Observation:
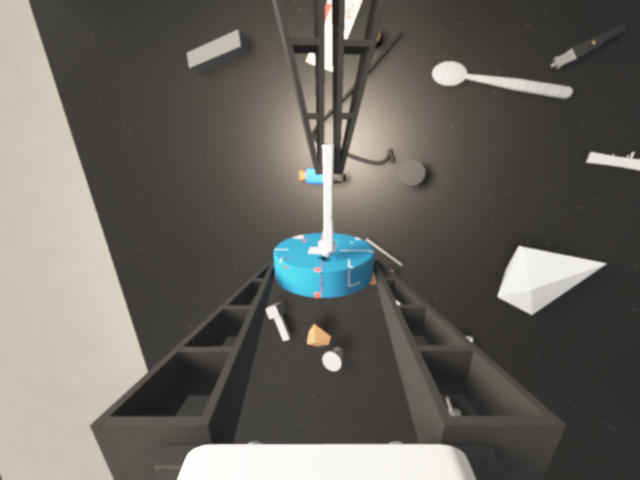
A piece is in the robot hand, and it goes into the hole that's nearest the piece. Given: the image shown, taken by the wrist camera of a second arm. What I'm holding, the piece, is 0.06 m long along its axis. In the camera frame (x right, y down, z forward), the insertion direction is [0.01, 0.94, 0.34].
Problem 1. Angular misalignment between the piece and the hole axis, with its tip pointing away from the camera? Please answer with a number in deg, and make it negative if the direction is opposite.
0
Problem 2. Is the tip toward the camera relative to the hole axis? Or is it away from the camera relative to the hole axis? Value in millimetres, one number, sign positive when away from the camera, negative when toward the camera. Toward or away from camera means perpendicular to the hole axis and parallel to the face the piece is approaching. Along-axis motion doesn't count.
0.0
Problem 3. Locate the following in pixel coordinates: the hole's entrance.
[328, 258]
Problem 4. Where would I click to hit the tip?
[328, 255]
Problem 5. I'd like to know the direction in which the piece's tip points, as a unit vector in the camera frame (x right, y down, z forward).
[0.01, 0.94, 0.34]
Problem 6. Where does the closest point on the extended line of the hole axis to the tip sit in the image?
[328, 255]
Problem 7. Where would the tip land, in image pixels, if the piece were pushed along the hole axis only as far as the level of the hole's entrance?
[328, 258]
